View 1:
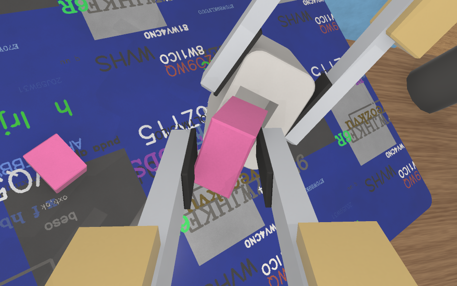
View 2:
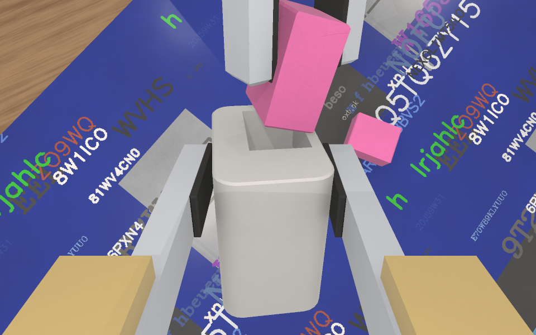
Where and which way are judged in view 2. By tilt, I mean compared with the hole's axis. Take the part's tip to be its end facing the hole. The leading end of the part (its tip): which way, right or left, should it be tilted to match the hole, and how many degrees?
Right, 15°
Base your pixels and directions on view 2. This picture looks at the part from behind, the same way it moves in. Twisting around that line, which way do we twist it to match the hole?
Clockwise.
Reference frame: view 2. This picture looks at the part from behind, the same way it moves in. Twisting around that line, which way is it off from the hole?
Counterclockwise.
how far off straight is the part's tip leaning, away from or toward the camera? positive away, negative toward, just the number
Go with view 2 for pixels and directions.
-4°
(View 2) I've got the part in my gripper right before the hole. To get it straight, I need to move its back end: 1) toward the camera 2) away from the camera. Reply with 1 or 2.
1
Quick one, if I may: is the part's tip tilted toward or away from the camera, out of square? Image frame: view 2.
Toward
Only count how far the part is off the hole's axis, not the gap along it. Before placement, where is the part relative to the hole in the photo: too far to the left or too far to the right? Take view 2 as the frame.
It's too far to the right.
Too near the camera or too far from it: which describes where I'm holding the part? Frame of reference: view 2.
Too far from it.
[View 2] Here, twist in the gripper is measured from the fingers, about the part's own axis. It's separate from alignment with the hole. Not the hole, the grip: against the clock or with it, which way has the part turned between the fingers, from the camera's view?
with
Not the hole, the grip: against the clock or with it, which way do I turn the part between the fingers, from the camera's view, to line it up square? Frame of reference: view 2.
against
